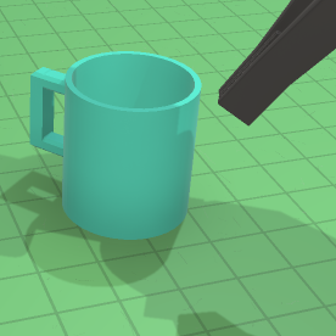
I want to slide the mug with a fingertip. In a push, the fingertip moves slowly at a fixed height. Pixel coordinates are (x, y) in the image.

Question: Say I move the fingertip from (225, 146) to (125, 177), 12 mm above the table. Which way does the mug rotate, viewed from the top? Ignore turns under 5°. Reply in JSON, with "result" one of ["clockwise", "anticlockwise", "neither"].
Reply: {"result": "neither"}
